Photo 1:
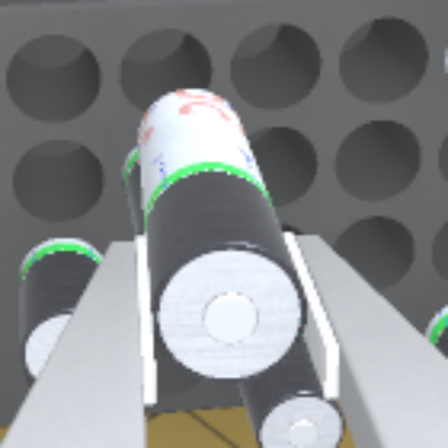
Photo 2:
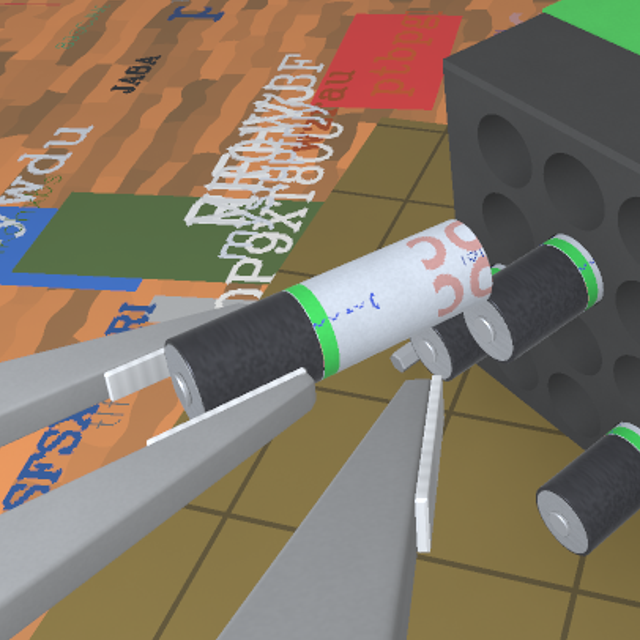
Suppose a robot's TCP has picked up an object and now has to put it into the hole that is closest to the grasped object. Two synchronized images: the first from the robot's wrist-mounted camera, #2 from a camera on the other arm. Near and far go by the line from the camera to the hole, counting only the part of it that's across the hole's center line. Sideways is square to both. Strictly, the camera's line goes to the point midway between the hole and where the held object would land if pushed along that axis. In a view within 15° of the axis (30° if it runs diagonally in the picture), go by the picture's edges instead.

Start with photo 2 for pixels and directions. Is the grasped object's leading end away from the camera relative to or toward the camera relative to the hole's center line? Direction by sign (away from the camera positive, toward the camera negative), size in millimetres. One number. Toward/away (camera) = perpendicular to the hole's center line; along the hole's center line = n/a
0.8
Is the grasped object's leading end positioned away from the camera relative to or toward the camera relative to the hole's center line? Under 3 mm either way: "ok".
ok
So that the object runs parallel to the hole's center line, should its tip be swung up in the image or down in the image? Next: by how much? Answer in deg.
6 deg up
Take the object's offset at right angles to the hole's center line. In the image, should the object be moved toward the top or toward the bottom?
Top
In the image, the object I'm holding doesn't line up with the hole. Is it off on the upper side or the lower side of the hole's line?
lower
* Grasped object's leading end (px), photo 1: [190, 138]
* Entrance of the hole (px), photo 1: [166, 73]
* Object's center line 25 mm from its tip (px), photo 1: [201, 185]
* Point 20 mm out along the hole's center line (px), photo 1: [178, 104]
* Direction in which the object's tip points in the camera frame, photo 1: [-0.01, -0.23, 0.97]
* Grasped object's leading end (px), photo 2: [467, 260]
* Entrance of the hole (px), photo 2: [573, 192]
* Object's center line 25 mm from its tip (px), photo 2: [376, 301]
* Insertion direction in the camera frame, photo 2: [0.74, -0.40, 0.55]
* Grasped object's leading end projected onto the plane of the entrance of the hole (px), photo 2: [573, 196]
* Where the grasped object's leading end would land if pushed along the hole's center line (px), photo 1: [166, 77]
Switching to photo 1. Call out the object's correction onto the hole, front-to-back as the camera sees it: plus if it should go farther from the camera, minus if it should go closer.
-1.1 mm
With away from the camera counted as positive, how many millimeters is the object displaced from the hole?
1.1 mm
